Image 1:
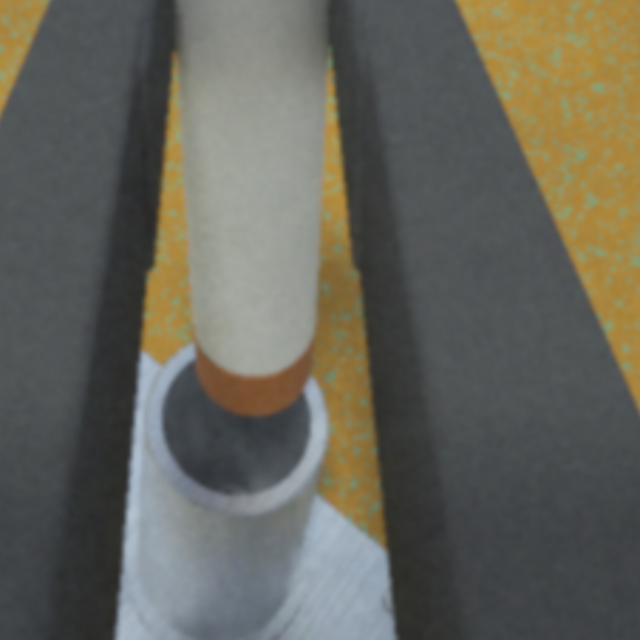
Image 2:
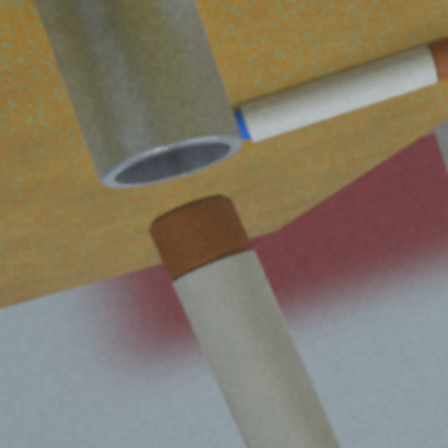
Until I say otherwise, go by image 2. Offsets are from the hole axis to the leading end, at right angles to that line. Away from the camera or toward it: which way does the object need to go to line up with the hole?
toward

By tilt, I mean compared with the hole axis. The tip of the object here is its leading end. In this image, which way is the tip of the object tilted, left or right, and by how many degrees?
Left, 4 degrees

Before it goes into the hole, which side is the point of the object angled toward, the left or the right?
It's angled toward the left.
